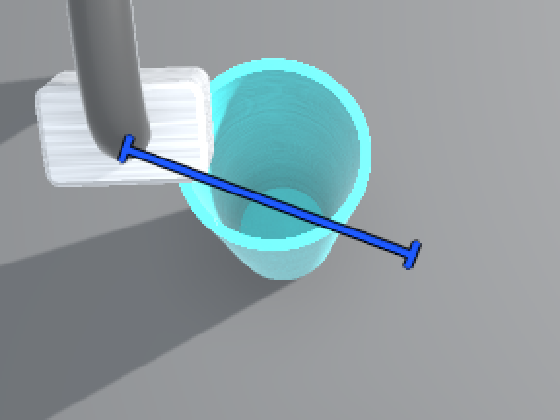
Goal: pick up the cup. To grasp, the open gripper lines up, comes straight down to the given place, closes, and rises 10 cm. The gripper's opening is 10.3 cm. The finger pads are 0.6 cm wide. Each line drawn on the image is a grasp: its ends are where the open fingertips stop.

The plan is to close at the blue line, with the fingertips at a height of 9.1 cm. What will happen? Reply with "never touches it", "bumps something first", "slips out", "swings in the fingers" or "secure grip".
secure grip
